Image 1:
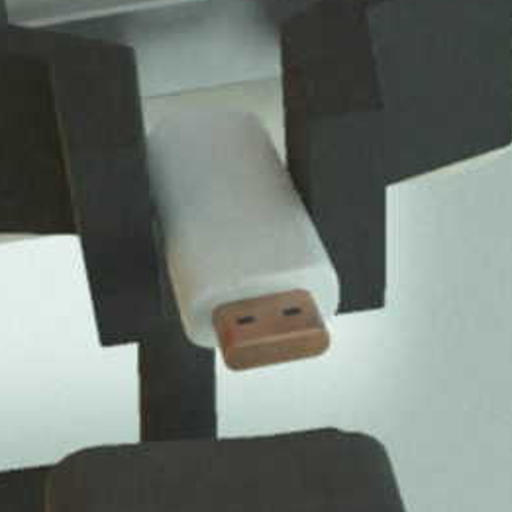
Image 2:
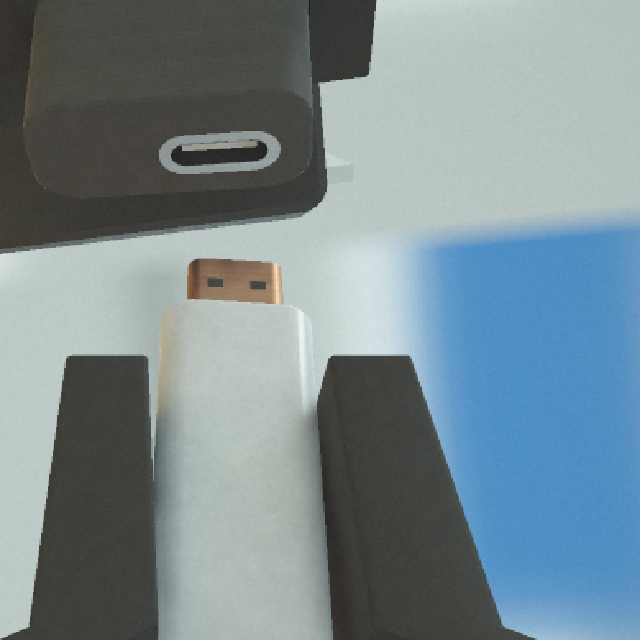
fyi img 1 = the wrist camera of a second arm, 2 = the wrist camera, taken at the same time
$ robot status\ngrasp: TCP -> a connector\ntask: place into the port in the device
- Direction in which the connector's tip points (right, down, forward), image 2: [0.08, -0.79, 0.61]
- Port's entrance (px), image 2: (219, 152)
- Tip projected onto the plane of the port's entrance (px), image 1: (299, 438)
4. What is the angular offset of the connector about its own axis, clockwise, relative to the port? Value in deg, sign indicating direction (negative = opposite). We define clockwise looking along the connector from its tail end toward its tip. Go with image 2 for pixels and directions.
9
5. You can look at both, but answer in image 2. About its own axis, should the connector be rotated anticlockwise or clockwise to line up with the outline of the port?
Anticlockwise
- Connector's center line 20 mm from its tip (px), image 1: (236, 239)
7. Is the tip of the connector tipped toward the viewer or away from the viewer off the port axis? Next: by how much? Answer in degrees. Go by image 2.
11° away
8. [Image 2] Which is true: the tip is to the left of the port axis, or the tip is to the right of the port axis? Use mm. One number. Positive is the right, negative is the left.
1.3
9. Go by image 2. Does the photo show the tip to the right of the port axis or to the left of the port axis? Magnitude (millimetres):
1.3 mm right
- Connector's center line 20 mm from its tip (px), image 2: (236, 444)
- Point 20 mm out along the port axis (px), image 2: (219, 342)
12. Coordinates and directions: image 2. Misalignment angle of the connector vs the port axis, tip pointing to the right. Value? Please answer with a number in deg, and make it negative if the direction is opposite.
0
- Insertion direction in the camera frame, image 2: [0.05, -0.89, 0.45]
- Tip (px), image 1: (277, 351)
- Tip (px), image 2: (234, 268)
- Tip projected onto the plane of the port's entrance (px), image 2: (233, 185)
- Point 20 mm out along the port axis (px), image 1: (236, 311)
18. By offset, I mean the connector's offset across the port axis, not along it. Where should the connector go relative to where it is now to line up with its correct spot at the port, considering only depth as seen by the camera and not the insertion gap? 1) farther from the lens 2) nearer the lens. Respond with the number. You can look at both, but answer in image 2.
2
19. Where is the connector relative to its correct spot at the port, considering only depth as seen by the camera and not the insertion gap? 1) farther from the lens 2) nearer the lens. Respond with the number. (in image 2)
1
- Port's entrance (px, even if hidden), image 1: (276, 483)
